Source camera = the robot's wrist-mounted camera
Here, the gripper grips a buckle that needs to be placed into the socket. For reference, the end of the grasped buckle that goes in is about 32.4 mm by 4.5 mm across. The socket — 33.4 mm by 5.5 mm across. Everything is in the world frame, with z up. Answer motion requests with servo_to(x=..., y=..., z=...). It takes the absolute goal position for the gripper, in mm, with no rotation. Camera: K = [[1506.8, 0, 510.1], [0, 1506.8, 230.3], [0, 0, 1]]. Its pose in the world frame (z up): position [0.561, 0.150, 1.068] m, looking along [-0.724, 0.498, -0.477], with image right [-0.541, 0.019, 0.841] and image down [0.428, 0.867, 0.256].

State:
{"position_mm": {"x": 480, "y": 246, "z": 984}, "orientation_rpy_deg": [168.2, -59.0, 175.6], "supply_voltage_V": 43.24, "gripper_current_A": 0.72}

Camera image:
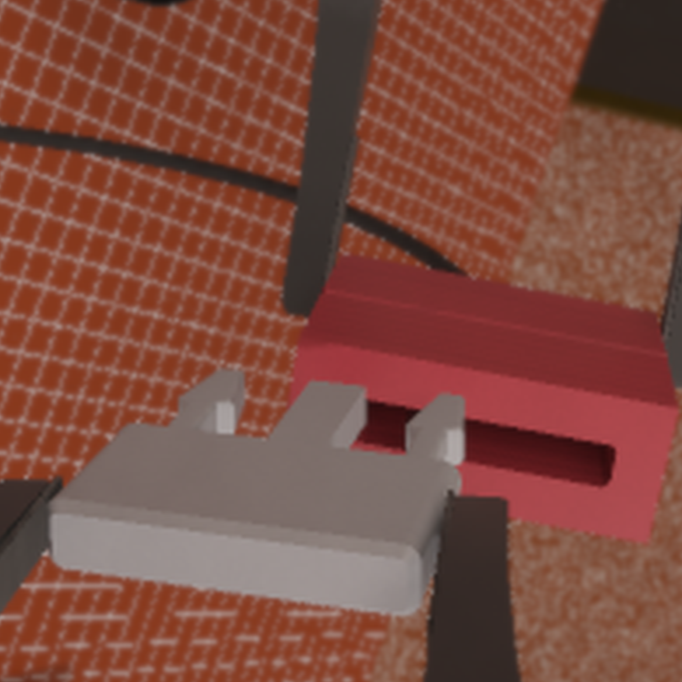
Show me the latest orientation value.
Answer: [168.2, -59.0, 175.6]
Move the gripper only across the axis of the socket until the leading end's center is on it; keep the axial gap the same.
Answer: servo_to(x=474, y=253, z=998)
